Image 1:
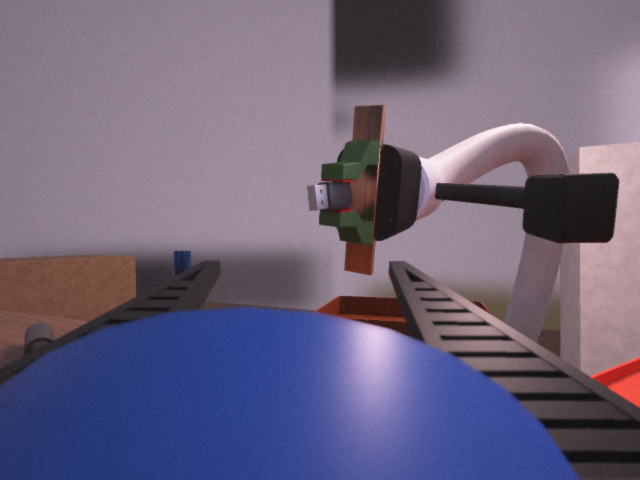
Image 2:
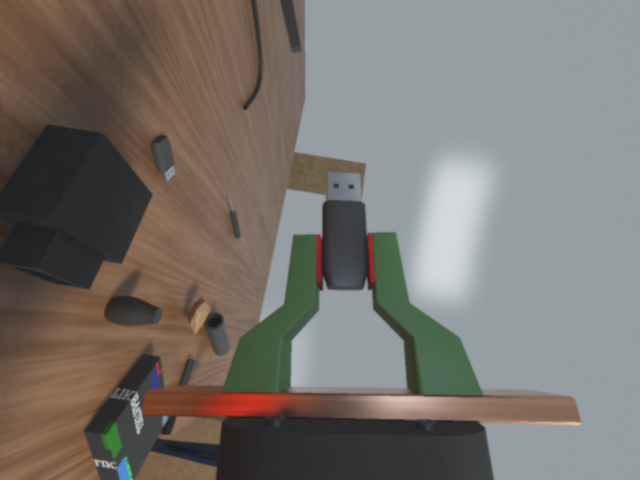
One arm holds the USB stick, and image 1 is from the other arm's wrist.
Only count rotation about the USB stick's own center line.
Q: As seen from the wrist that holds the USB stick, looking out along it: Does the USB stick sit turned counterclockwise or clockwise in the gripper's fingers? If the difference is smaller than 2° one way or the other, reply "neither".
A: Clockwise
